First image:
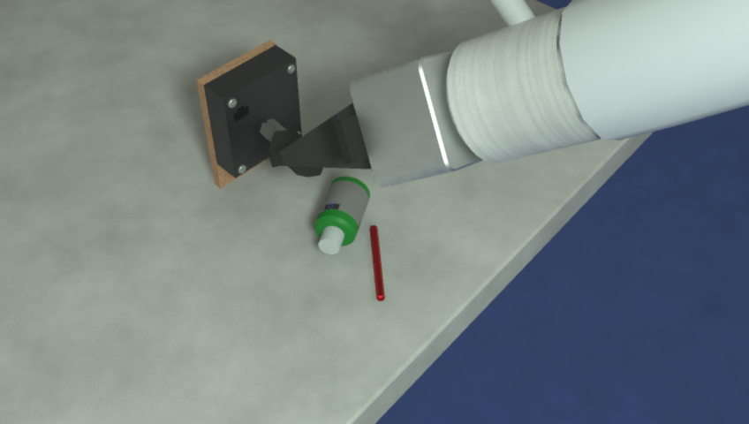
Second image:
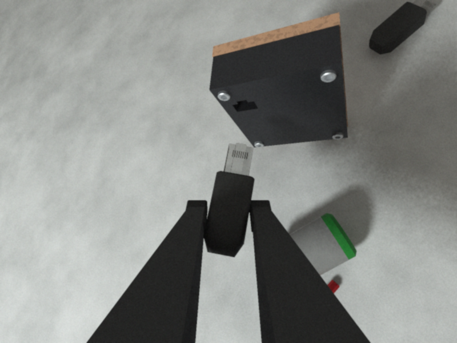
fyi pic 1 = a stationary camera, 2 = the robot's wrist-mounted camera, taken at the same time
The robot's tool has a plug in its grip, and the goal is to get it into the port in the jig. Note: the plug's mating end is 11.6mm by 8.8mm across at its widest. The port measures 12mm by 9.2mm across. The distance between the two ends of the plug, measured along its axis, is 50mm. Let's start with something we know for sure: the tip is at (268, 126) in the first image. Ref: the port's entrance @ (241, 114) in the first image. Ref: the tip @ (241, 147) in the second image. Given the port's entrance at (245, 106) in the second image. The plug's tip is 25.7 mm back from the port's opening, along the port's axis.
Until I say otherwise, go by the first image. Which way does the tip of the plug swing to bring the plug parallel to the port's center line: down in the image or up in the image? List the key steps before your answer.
Tip at (268, 126)
30 mm back along its center line: (296, 152)
If it were straight, that would be at (300, 149)
The difference has a component of 4.5 px down in the image
At about 1.66 px/mm, that's 4.5 / 1.66 = 2.7 mm
Its rear end leans asin(2.7 / 30) = 5° that way, so its tip points up in the image
=> Down

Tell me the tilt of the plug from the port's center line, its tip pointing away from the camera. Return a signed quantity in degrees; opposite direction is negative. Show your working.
If it were straight, the plug would be seen about 52° from end-on
It's seen about 49° from end-on
Its rear end leans 52 - 49 = 3° closer to the camera, so its tip points farther from the camera
=> +3

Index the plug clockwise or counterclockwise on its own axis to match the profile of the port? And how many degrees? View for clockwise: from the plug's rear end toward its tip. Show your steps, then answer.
Across its tip, its midline runs from (266, 132) to (270, 120)
Matched to the port, that would run from (268, 132) to (267, 121)
So it's rolled about 23° clockwise
=> 23 degrees counterclockwise

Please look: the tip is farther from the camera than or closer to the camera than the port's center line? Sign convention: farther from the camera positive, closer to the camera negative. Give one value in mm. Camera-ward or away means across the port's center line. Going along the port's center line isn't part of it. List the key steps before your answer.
The first image: tip at (268, 126), port at (241, 114)
The second image: tip at (241, 147), port at (245, 106)
Let g be the gap along the axis, d the offset away from the first image's camera, and s the offset downward in the first image
s ≈ -3.5 mm
In the first image it looks 17.9 mm out along the axis: 0.77 g + 0.64 d = 17.9
In the second image it looks -0.6 mm across the axis (right is positive): 0.84 d - 0.55 s = -0.6
Solving: g = 25.7 mm, d = -3.0 mm
=> -3.0
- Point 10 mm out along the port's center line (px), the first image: (251, 121)
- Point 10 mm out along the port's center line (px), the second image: (244, 123)
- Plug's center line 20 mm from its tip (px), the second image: (233, 187)
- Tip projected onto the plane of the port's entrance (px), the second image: (244, 101)
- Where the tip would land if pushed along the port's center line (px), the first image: (242, 107)

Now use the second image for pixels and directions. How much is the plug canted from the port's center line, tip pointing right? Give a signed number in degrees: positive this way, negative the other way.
+6

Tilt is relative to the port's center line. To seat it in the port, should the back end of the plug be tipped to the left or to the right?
right
